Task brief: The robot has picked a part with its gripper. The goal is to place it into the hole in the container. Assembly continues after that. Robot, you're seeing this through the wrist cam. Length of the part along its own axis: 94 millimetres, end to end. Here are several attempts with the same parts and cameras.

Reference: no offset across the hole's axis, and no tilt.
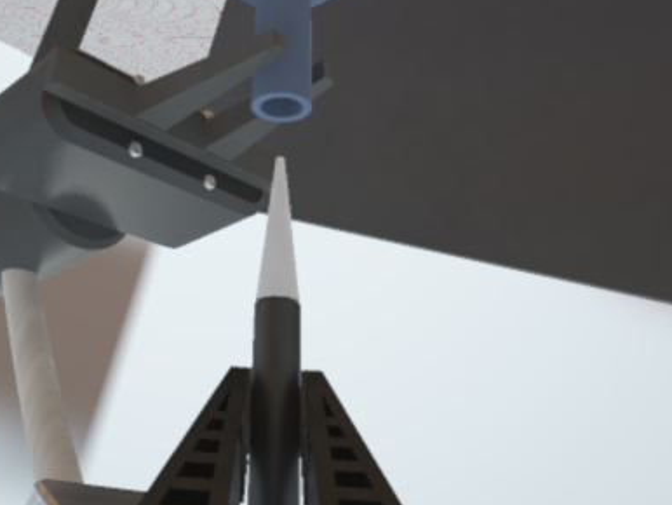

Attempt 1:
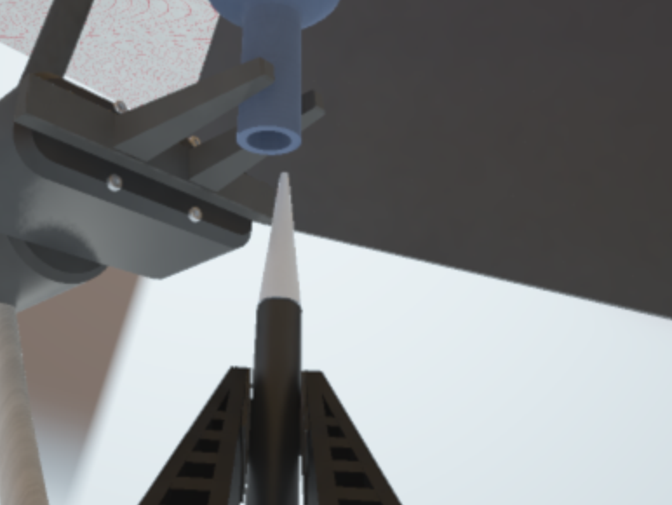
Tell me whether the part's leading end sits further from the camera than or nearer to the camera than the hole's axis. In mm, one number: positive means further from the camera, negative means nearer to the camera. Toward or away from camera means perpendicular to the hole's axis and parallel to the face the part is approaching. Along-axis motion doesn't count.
17.8
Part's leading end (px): [284, 174]
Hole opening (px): [268, 140]
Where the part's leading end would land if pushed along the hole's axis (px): [284, 167]

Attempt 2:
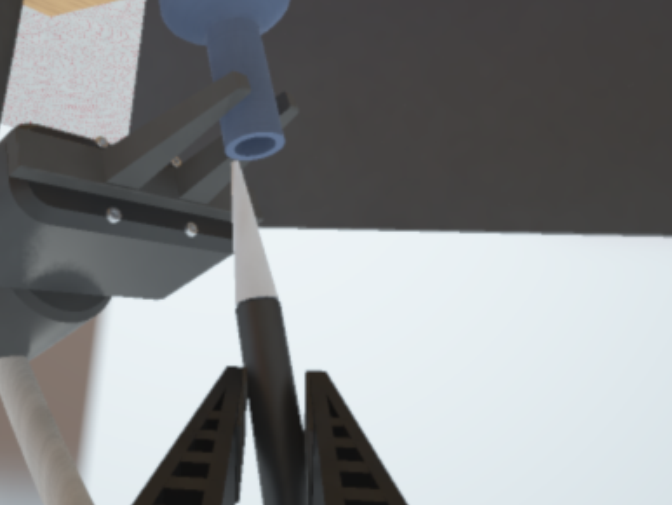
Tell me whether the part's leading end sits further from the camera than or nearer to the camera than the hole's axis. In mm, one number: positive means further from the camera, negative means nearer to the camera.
-3.6
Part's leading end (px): [234, 162]
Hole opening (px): [255, 146]
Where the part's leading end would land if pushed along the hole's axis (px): [231, 145]

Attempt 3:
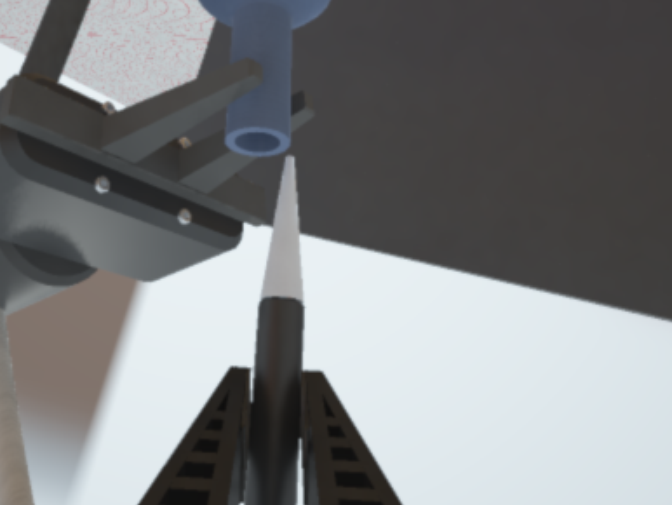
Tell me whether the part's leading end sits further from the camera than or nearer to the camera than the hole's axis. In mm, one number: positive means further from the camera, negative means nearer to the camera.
9.1
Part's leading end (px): [289, 157]
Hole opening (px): [257, 142]
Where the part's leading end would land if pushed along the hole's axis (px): [289, 157]

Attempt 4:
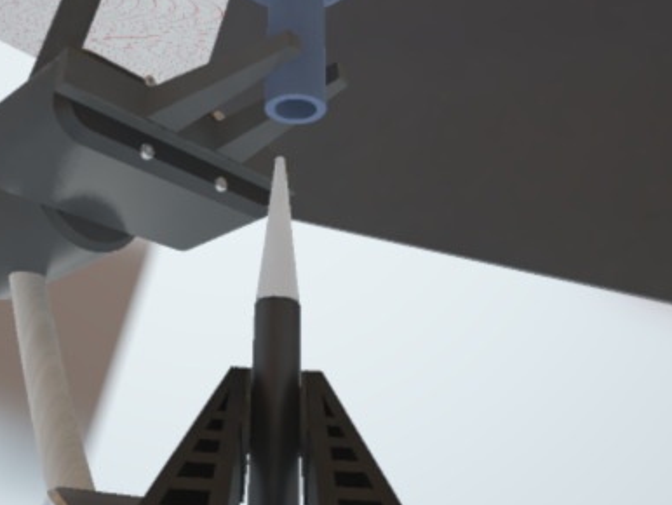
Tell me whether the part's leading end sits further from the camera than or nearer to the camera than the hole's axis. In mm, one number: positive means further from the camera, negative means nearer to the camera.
1.7
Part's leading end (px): [280, 158]
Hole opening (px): [295, 109]
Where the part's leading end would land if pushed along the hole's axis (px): [281, 112]

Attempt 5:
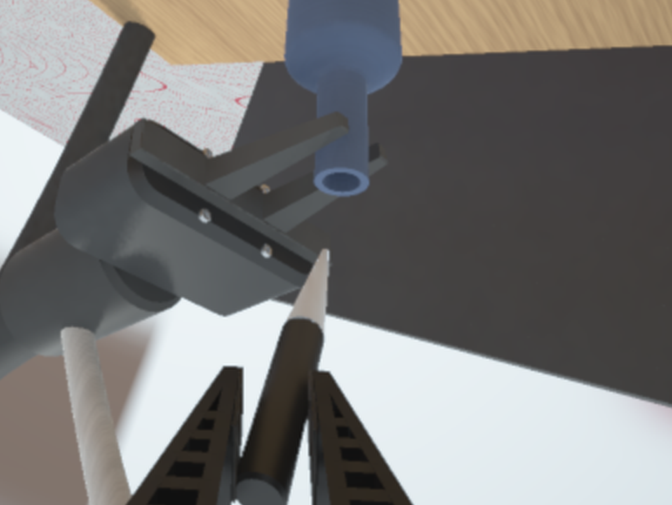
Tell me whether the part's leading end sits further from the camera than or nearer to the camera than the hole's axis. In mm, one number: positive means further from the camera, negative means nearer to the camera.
7.7
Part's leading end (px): [325, 251]
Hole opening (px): [341, 182]
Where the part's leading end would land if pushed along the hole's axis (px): [326, 193]

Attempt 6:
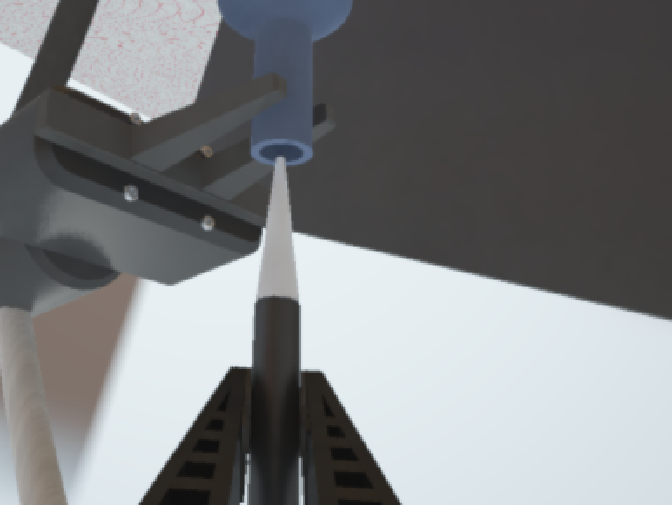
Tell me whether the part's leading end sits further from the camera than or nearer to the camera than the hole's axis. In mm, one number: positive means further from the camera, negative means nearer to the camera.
-0.1
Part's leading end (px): [280, 158]
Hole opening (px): [281, 153]
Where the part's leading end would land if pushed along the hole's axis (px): [280, 152]

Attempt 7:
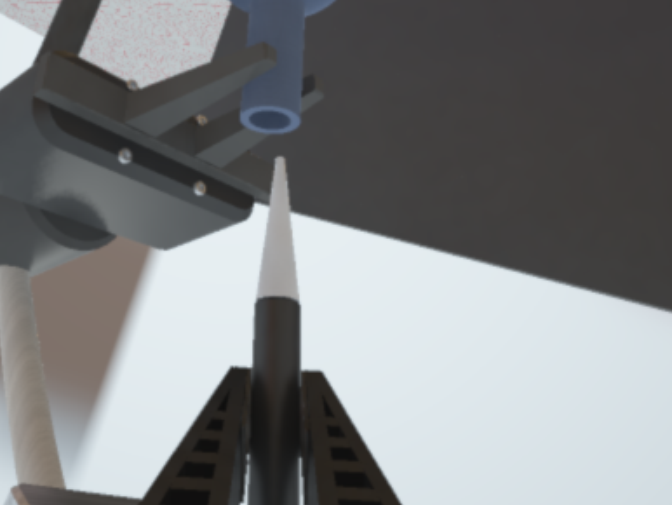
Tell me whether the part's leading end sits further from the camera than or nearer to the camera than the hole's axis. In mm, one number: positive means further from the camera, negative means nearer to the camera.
-1.8
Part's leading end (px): [280, 158]
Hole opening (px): [270, 120]
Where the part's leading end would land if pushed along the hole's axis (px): [282, 118]
